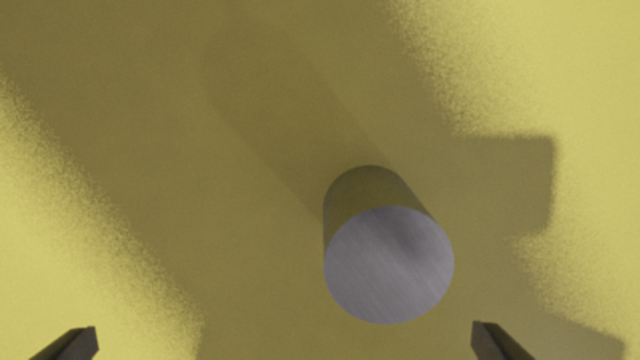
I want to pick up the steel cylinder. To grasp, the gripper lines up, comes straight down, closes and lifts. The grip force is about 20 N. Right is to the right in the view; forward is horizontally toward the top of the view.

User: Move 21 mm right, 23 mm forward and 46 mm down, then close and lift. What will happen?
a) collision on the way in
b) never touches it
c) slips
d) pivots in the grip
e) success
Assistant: c

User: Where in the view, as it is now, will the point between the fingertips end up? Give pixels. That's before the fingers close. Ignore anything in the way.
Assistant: [356, 193]

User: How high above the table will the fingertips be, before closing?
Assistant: 32 mm

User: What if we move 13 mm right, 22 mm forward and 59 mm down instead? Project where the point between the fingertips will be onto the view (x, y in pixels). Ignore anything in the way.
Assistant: [330, 186]

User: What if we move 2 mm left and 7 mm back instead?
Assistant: [278, 357]
